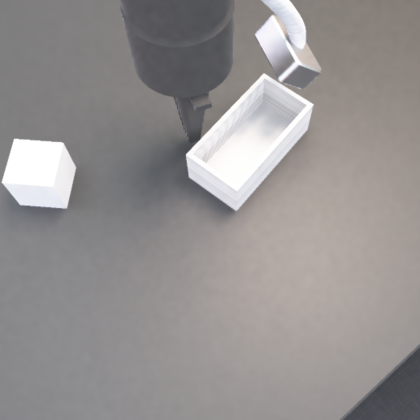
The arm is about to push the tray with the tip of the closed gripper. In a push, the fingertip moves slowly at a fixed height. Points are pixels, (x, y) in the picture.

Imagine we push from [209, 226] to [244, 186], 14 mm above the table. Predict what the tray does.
It slides, and turns counterclockwise by about 10° (seen from above).
